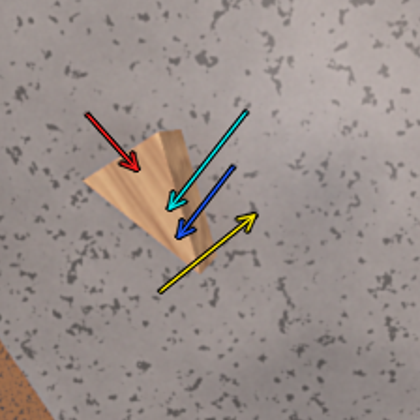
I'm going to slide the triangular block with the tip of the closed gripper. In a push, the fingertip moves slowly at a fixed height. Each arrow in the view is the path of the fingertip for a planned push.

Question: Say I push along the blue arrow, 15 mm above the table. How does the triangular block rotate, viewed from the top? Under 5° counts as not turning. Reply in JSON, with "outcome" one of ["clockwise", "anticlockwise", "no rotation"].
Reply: {"outcome": "clockwise"}

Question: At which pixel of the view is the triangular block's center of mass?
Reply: (160, 191)

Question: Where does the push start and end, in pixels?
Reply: From (232, 167) to (178, 236)
